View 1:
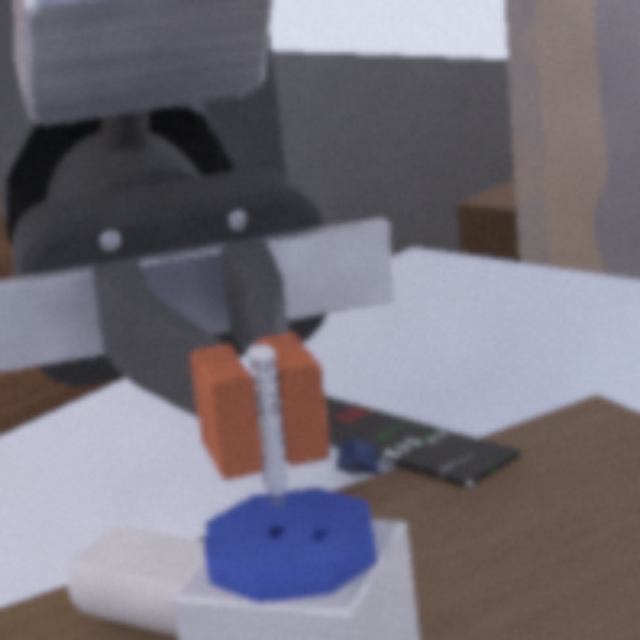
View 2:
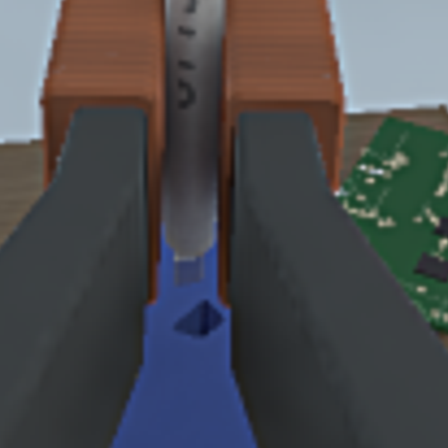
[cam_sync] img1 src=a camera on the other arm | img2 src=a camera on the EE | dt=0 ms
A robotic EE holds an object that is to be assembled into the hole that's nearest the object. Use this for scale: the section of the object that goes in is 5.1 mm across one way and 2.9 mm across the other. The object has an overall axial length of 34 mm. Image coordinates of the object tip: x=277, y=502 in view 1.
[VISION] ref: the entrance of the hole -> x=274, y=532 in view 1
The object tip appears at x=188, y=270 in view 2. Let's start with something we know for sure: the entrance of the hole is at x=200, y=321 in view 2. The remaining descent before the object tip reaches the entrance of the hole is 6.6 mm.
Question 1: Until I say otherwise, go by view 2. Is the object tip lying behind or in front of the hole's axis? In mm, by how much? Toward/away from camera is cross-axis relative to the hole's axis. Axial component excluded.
0 mm

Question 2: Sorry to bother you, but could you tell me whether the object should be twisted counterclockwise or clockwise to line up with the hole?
Clockwise

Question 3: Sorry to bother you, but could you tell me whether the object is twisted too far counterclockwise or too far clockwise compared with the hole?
Counterclockwise

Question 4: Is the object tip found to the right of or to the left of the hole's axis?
left

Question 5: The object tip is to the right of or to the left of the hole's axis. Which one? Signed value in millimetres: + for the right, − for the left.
-2
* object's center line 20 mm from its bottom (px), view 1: x=267, y=415
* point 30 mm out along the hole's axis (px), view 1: x=255, y=401
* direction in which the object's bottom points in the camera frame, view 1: [0.03, 0.94, 0.33]
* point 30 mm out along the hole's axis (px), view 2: x=216, y=73
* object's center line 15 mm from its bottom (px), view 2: x=191, y=146
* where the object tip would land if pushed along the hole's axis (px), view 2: x=186, y=320
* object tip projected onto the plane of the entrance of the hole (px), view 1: x=281, y=530

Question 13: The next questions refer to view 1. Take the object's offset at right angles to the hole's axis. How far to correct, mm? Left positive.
1 mm

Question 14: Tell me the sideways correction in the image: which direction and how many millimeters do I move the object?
Left, 1 mm
